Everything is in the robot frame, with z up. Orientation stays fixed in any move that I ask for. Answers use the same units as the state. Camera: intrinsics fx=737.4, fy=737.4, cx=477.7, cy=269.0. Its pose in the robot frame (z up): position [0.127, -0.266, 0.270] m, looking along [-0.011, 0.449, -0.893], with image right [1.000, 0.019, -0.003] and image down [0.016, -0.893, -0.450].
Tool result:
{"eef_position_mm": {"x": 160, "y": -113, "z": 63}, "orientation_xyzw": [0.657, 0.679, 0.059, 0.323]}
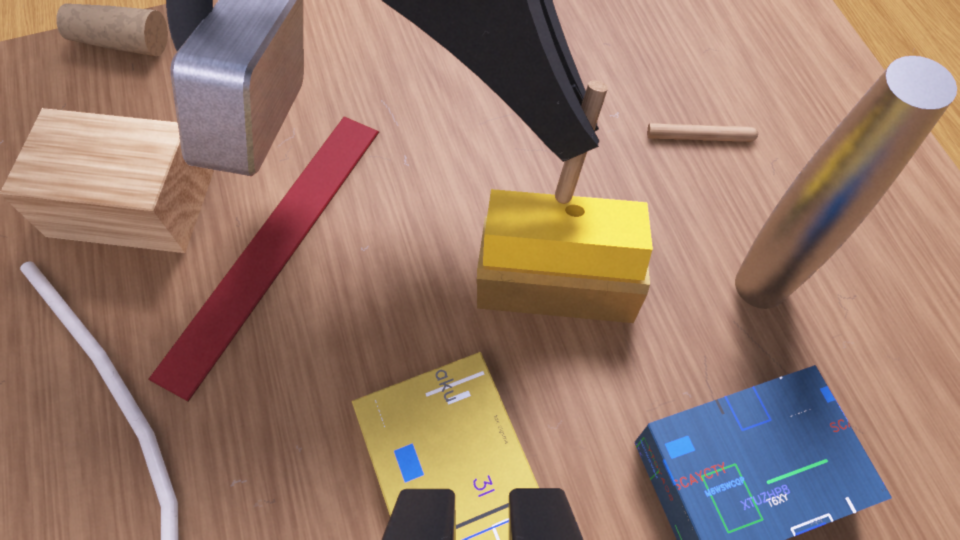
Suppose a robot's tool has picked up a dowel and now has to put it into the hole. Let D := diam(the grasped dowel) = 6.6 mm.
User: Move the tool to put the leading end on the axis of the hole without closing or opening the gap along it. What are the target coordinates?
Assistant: {"x": 165, "y": -116, "z": 64}

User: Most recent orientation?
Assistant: [0.657, 0.679, 0.059, 0.323]
